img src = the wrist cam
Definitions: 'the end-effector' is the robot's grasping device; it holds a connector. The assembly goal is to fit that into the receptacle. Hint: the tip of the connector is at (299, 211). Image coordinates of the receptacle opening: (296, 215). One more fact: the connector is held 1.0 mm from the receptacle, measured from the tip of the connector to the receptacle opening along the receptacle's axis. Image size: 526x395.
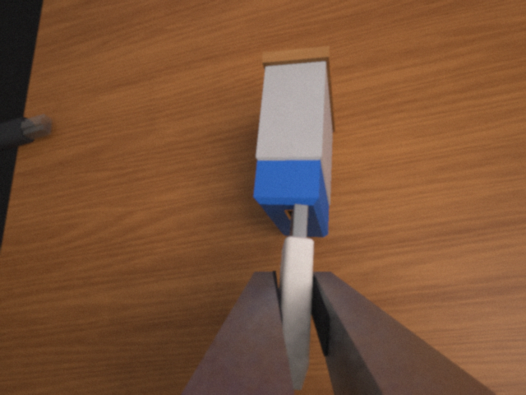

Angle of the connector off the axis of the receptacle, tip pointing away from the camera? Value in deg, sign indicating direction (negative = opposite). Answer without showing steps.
+8
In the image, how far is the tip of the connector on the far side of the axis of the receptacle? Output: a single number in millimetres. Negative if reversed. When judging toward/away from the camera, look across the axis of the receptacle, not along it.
-9.1
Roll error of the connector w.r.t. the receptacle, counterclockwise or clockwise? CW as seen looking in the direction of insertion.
Clockwise
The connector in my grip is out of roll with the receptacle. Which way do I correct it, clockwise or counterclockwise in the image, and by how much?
Counterclockwise, by 14°.
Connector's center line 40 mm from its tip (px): (291, 336)
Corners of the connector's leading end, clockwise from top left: (294, 203), (308, 204), (303, 218), (290, 217)
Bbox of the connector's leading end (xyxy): [290, 203, 308, 218]
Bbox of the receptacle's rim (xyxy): [286, 210, 304, 219]
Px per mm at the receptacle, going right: 2.7
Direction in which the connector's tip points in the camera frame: [0.11, -0.89, 0.44]
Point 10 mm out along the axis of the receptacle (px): (294, 242)
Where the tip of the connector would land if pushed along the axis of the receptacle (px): (299, 208)
